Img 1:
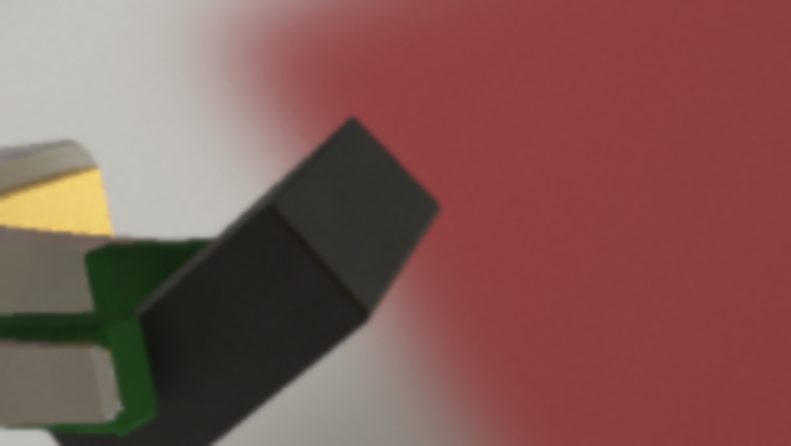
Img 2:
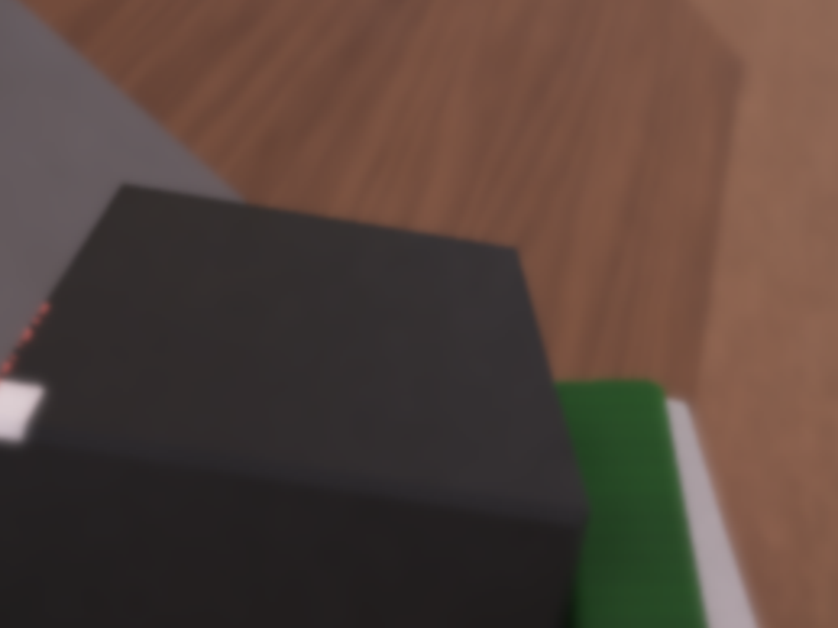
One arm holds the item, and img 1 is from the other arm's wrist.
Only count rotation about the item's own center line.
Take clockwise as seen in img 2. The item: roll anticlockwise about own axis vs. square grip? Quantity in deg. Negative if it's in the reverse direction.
-10
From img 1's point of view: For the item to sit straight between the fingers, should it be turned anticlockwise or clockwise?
clockwise
